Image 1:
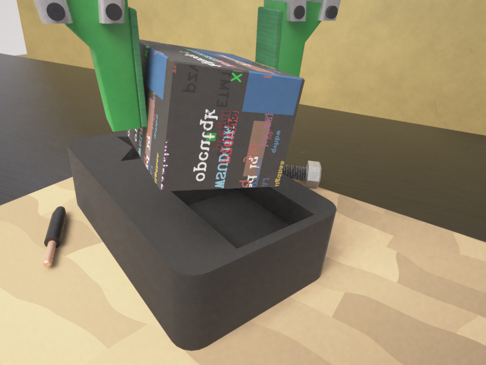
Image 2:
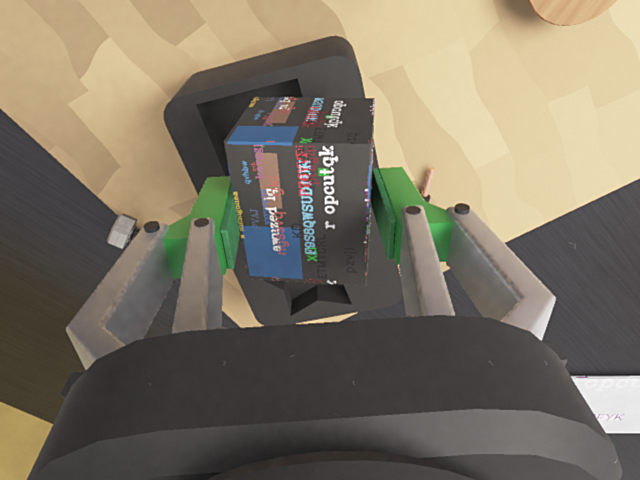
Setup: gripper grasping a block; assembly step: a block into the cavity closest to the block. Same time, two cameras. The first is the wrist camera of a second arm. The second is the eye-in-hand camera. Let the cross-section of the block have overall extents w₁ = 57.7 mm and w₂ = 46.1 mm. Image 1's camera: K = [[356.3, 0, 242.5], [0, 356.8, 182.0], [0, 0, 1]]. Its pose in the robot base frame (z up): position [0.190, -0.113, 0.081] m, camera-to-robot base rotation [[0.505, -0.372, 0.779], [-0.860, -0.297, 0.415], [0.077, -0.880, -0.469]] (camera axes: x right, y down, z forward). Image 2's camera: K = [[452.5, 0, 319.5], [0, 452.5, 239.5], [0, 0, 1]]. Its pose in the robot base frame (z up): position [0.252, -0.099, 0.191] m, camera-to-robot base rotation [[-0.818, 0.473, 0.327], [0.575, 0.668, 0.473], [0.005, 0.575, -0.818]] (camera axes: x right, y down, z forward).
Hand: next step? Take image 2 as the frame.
Tilt the block's tail end 7° right and 3° closer to the camera, pivoting on its leading end. Turn it 12° counterclockwise, as seen from its tail end. Shift the block 22.9 mm left and 9.6 mm farther from the camera. Then guide it straight in.

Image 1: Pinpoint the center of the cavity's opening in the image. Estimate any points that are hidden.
(238, 200)

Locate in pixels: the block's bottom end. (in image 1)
(196, 158)

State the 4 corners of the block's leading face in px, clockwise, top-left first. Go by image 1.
(126, 134), (219, 137), (278, 186), (160, 192)

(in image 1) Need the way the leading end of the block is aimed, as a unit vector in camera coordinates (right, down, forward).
[-0.18, 0.90, 0.39]

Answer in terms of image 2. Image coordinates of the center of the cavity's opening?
(266, 151)

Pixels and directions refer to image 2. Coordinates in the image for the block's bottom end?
(316, 165)

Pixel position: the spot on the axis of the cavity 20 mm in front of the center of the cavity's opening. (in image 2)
(262, 170)

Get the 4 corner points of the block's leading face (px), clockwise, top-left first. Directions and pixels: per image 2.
(254, 96), (375, 97), (370, 224), (269, 220)

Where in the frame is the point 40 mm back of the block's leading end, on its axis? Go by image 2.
(301, 219)

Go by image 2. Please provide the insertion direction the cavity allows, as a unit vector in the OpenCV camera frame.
[-0.01, -0.57, 0.82]

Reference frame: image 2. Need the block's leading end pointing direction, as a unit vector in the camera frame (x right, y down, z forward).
[0.13, -0.60, 0.79]

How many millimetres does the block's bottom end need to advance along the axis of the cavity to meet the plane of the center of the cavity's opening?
28.3 mm

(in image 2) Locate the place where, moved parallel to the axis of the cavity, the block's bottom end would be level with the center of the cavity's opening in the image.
(316, 139)

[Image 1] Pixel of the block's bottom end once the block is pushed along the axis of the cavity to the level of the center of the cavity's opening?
(195, 215)
